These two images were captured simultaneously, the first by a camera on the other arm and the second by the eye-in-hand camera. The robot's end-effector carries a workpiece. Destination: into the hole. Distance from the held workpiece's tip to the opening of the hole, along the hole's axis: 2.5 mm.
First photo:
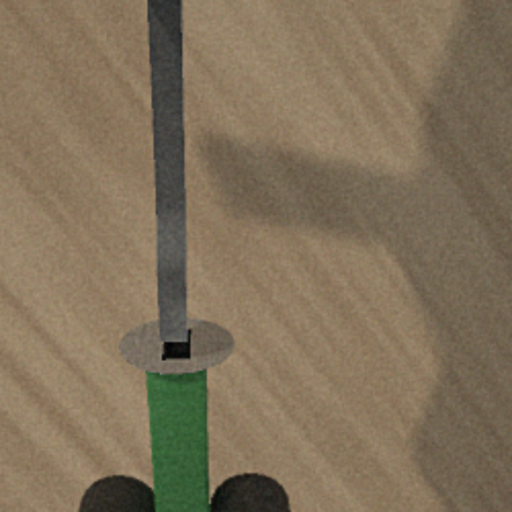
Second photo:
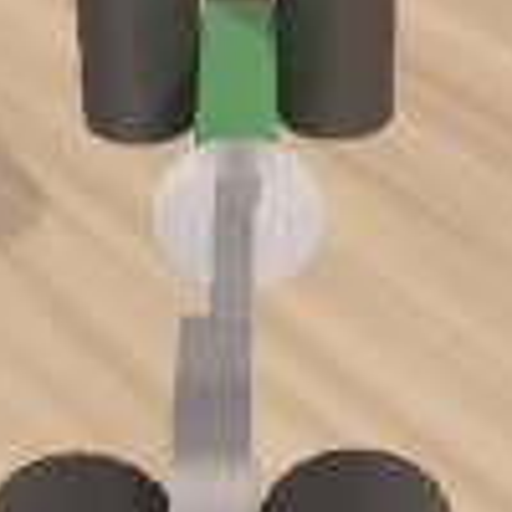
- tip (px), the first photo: (174,337)
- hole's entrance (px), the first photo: (176,344)
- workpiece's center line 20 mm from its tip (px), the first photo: (169,147)
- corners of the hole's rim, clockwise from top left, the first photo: (164,329), (191,329), (190,359), (161,360)
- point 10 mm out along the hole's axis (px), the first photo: (173,260)
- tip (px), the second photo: (238,191)
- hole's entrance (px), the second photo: (238,215)
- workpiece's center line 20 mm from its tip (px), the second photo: (231,322)
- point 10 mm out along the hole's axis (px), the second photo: (238,276)
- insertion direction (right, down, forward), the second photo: [-0.03, -0.43, 0.90]
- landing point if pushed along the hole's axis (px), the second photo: (238,177)
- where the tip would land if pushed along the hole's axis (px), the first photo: (175,358)
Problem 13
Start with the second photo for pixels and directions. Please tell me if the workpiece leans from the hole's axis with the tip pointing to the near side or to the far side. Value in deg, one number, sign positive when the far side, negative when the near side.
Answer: 0
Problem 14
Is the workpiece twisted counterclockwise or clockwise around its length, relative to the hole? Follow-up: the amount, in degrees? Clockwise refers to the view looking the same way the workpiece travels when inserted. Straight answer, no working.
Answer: 0 degrees
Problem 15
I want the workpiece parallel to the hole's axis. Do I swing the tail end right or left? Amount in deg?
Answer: 1 degree right
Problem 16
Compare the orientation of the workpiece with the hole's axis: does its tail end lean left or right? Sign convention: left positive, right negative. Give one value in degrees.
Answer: +1
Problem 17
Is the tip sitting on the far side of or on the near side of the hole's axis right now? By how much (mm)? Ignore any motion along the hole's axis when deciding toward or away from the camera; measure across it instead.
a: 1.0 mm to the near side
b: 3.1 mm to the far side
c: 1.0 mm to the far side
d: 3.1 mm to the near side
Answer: d
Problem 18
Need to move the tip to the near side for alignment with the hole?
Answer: no
